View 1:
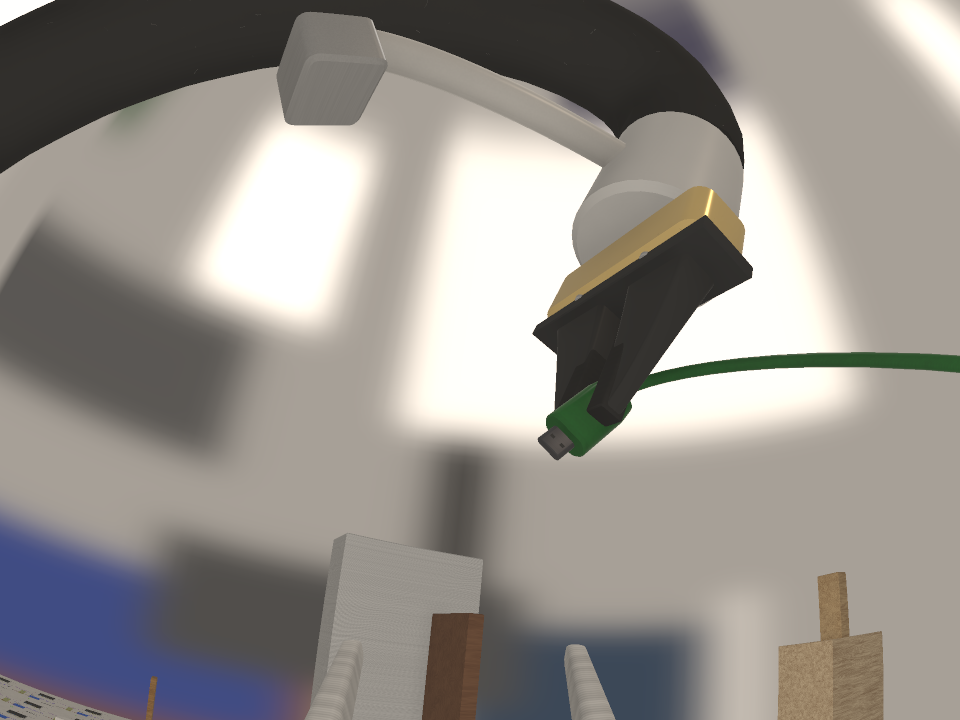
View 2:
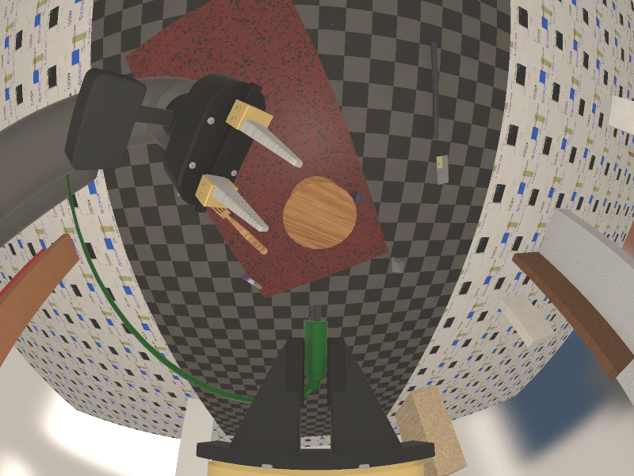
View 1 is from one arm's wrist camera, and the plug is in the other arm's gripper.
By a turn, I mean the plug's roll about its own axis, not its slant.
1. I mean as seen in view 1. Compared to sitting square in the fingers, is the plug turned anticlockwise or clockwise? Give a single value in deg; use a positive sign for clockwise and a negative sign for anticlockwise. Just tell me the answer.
-22
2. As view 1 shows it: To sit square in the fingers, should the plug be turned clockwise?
Yes
